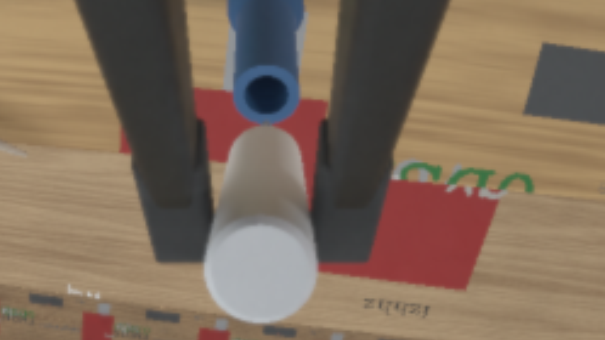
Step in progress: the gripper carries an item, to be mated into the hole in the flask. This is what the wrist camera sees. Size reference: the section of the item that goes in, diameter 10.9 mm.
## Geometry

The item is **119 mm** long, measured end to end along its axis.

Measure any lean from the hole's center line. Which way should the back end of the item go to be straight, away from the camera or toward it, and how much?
Away from the camera, 21.0 degrees.
